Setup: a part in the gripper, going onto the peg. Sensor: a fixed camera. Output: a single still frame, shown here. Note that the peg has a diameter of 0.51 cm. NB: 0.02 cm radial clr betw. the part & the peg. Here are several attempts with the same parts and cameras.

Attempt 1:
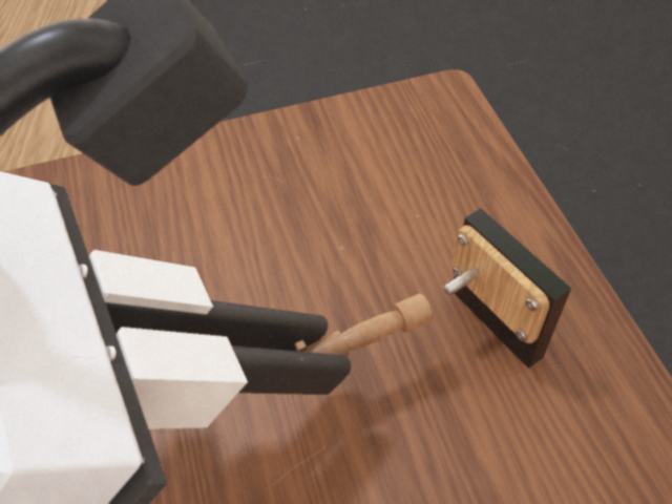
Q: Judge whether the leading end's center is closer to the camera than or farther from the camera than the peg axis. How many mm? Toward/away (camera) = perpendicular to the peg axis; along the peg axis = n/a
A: 0.4 mm closer
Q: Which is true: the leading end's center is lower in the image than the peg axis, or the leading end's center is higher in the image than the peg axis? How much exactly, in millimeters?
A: 1.0 mm lower
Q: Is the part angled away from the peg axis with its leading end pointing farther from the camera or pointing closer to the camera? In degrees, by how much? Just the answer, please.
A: 4° closer
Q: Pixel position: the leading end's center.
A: (425, 307)
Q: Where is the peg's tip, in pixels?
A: (446, 291)

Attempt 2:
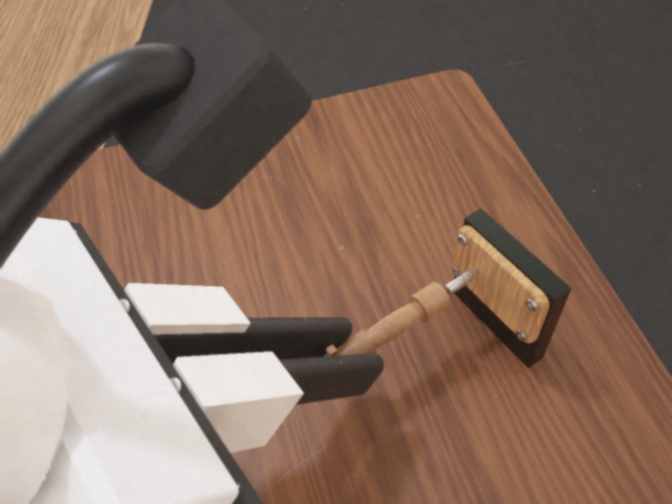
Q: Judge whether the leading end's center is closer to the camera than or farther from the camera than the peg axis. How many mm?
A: 0.0 mm
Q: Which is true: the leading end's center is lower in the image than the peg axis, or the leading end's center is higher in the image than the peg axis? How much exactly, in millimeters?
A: 0.0 mm
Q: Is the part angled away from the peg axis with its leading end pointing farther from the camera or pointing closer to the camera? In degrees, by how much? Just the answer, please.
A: 0°
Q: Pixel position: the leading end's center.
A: (441, 294)
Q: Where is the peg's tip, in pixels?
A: (446, 291)

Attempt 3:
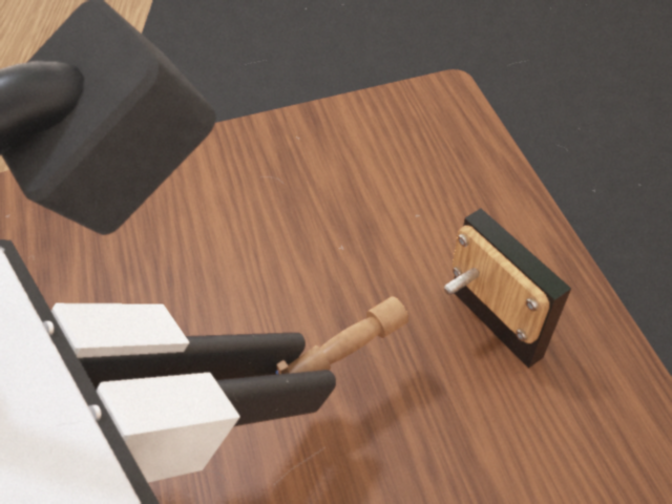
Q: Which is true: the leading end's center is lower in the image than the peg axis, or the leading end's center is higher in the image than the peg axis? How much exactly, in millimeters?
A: 4.4 mm higher
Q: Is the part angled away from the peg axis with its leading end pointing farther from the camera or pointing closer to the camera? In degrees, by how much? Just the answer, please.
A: 1° farther
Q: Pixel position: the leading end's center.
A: (399, 309)
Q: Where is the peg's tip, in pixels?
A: (446, 291)

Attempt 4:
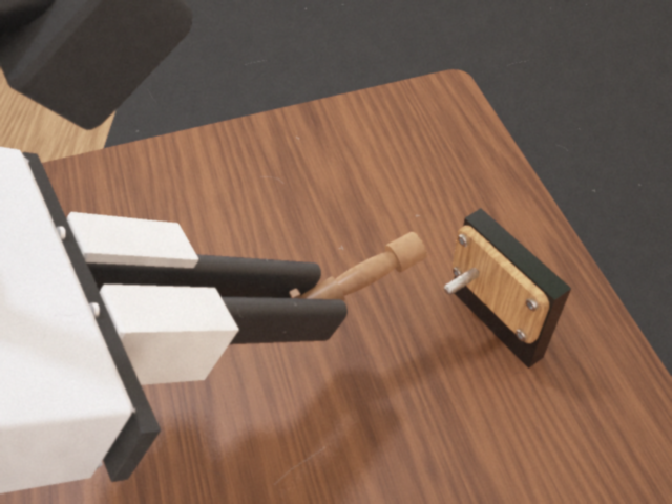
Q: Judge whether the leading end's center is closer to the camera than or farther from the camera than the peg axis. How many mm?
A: 10.4 mm closer
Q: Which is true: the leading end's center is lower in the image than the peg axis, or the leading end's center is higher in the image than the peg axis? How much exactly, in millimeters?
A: 24.2 mm higher
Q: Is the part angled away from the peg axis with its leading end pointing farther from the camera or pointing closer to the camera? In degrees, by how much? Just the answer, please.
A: 7° closer
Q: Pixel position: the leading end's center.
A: (418, 245)
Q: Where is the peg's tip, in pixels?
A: (446, 291)

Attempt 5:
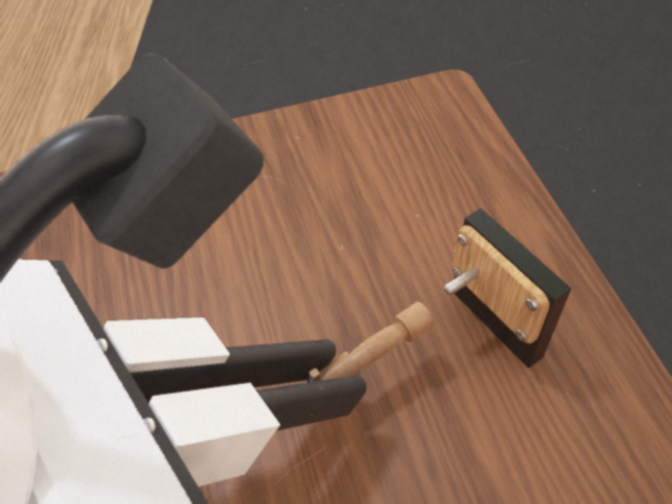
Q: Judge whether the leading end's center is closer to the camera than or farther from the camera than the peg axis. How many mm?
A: 8.3 mm farther
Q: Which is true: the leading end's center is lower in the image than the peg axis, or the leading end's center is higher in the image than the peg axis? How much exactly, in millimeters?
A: 3.4 mm lower
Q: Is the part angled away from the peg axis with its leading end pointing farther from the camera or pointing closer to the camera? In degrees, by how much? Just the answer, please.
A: 2° closer
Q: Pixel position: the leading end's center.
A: (425, 314)
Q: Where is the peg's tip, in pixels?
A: (446, 291)

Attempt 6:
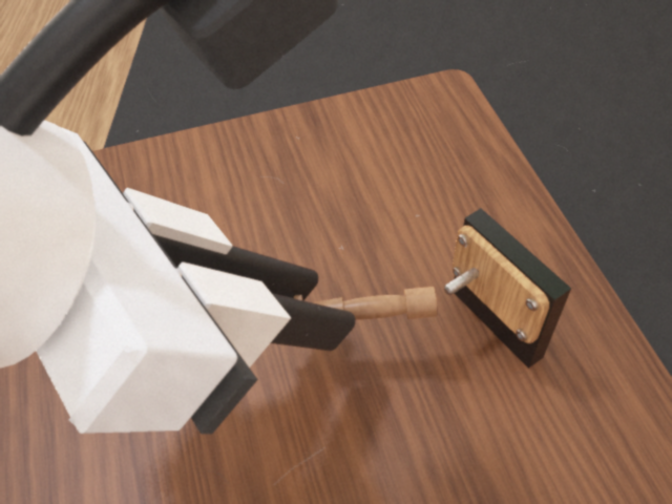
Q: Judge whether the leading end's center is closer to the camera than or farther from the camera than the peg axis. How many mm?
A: 0.9 mm closer
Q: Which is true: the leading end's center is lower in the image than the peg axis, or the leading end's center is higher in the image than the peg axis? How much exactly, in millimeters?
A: 1.1 mm lower
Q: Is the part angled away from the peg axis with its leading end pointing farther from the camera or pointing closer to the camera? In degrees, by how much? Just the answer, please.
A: 19° closer
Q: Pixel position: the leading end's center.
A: (435, 301)
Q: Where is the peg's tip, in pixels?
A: (446, 291)

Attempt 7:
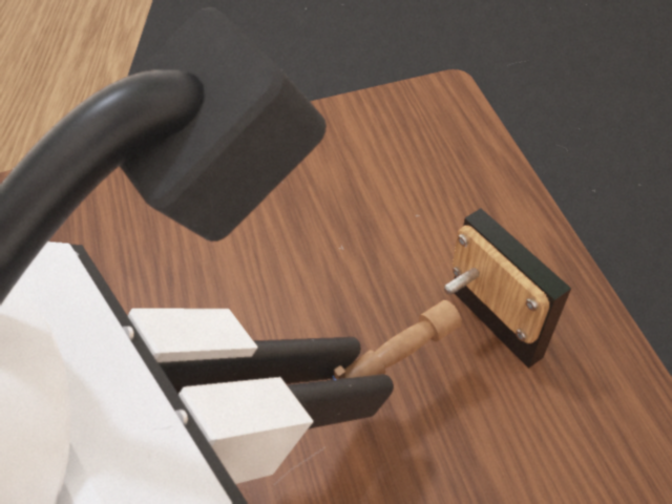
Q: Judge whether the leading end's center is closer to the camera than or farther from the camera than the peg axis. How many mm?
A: 5.8 mm closer
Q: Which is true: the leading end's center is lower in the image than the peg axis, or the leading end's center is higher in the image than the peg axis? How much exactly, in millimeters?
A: 9.5 mm lower
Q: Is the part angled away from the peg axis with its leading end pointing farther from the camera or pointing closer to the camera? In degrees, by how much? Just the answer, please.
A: 0°
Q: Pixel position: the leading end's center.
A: (451, 313)
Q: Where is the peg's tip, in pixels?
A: (446, 291)

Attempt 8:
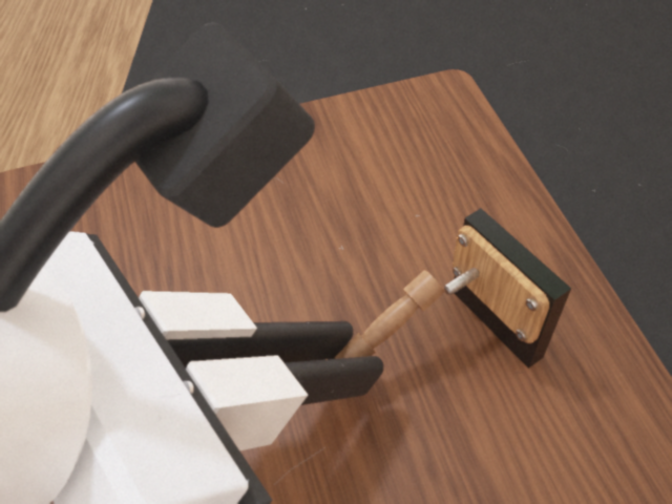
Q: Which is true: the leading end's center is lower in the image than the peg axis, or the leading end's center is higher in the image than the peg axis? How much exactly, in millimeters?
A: 6.9 mm higher
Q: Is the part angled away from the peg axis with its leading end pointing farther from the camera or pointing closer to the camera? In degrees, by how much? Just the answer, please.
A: 20° closer
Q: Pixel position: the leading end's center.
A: (434, 280)
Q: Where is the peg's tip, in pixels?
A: (446, 291)
